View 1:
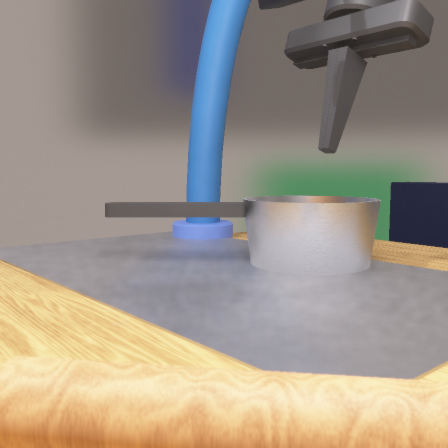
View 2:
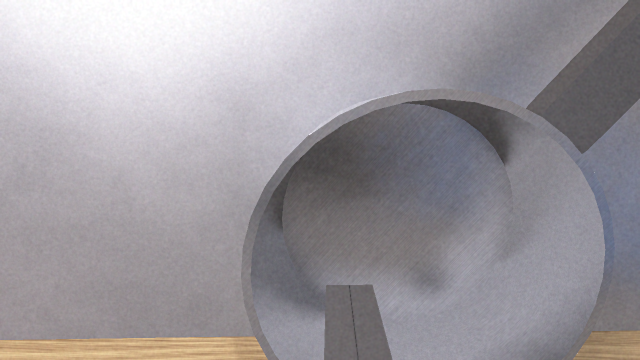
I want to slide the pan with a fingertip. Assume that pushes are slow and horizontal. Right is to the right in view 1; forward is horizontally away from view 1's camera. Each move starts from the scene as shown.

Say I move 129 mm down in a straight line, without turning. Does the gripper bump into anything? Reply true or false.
true

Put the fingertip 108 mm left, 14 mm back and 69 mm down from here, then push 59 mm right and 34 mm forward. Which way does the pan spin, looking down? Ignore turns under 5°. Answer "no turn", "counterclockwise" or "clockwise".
no turn

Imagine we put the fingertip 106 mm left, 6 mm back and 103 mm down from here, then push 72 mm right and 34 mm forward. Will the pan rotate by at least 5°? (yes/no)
no
